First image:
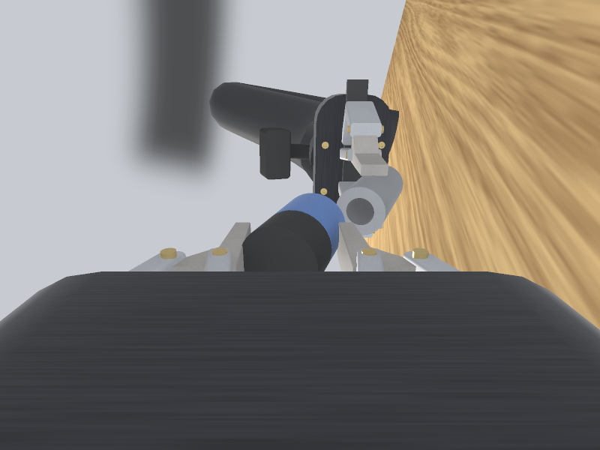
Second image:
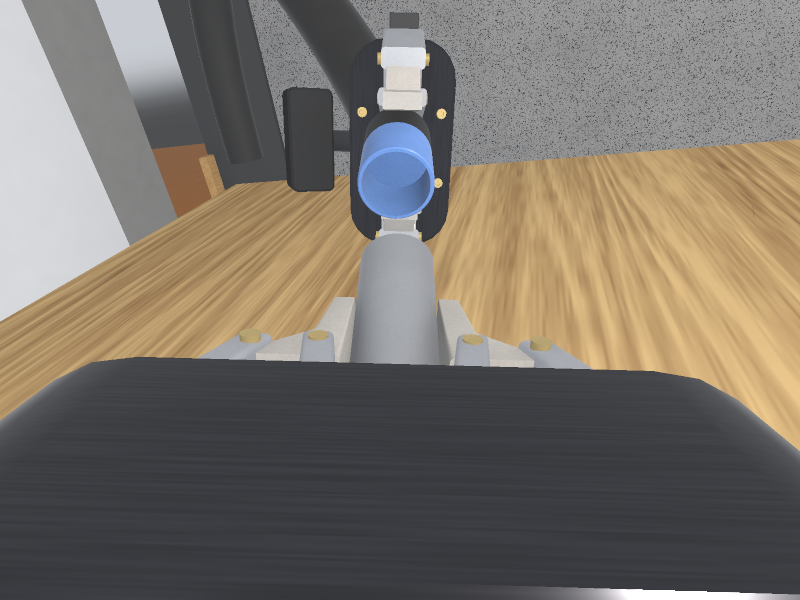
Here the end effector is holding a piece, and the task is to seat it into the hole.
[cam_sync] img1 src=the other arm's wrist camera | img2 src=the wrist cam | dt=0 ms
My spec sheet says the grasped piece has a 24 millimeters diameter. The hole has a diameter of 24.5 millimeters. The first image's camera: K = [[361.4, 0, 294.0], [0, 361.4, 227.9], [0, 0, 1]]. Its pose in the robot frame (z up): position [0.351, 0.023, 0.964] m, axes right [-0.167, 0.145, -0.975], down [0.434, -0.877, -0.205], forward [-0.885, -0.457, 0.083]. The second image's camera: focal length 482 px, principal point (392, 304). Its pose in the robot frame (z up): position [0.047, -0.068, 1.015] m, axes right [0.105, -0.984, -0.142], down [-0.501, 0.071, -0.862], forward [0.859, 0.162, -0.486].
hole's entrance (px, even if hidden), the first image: (313, 224)
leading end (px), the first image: (359, 211)
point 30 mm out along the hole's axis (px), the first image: (331, 204)
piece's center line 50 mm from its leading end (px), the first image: (380, 187)
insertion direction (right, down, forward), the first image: [-0.33, 0.34, -0.88]
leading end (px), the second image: (397, 263)
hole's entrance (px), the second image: (396, 185)
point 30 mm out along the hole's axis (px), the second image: (394, 229)
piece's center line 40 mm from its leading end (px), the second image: (394, 356)
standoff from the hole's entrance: 26 mm
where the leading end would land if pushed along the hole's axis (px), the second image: (398, 222)
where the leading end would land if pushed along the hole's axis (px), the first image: (348, 230)
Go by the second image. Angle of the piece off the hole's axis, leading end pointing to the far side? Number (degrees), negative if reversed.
-4
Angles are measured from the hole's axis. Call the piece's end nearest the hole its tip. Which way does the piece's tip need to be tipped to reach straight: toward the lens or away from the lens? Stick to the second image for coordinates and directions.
Away from the lens, by 4°.
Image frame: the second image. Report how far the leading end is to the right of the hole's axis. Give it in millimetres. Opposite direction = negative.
1
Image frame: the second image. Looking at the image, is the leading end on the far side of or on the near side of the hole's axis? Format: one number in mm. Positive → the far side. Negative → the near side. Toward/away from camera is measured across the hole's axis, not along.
15
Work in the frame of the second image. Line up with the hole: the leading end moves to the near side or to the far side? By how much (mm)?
near side, 15 mm
